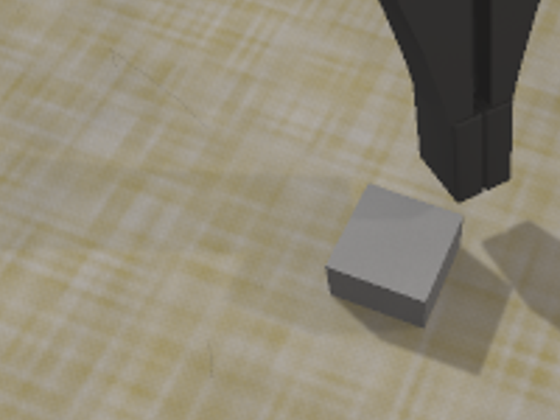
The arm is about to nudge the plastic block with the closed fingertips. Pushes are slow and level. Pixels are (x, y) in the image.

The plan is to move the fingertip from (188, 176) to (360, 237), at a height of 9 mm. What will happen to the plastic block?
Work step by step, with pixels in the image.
In the image, it goes mostly right.
The center of mass is at (396, 255). Projected to the push's height, it's at (395, 249).
The push's line passes through the center of mass.
Pushing right, through the center of mass, slides it with almost no turn.
Answer: It slides along with almost no turn.
